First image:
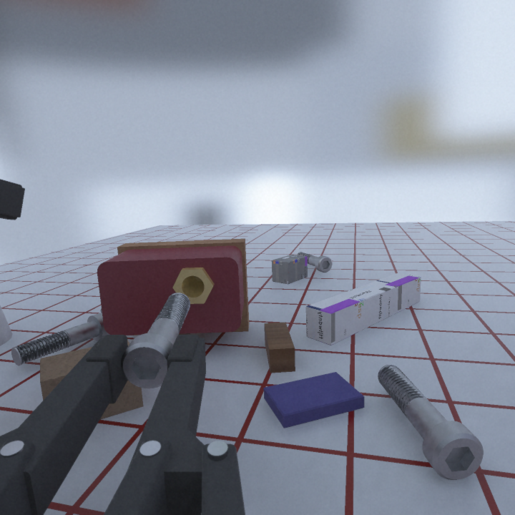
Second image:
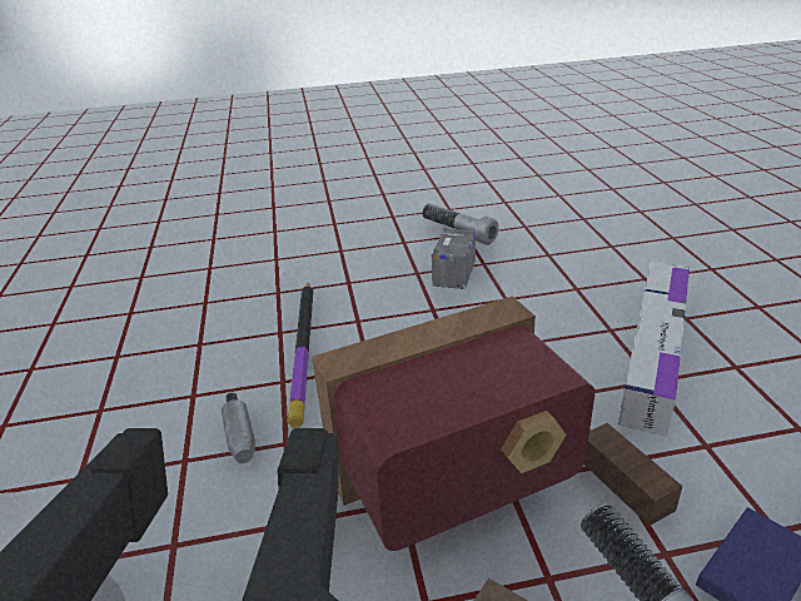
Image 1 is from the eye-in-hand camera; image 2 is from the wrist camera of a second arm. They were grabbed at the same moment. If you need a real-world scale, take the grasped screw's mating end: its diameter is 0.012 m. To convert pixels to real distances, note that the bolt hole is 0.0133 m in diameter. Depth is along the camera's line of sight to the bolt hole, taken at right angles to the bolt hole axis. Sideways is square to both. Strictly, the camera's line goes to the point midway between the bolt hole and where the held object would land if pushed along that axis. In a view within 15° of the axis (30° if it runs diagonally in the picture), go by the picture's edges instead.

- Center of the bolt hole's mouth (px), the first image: (192, 286)
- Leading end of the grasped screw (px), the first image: (179, 303)
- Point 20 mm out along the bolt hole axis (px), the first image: (186, 297)
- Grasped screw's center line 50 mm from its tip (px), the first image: (153, 353)
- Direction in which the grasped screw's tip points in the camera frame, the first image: [0.00, -0.27, 0.96]
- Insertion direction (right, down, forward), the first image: [0.01, -0.20, 0.98]
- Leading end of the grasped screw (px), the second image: (595, 516)
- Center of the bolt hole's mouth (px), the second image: (537, 446)
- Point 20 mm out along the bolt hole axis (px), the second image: (573, 487)
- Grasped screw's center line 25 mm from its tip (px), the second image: (654, 587)
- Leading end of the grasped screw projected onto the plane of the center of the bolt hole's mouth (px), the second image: (534, 446)
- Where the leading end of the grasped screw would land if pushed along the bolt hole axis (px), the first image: (190, 286)

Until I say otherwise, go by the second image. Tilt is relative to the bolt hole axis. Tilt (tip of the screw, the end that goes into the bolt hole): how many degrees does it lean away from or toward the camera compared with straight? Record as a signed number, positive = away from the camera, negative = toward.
-4°

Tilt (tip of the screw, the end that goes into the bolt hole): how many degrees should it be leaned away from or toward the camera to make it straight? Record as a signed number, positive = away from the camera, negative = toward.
4°

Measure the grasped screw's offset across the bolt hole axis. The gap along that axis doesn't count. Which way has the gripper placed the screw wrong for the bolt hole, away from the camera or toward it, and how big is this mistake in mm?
Toward the camera, 1.2 mm.

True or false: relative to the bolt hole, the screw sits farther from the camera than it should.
False

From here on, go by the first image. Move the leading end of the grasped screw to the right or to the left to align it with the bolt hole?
Right

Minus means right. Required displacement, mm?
-1.4 mm

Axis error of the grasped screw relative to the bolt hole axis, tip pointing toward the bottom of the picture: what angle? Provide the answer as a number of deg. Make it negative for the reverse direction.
-4

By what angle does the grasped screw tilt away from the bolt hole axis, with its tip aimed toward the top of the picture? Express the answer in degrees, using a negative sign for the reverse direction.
4
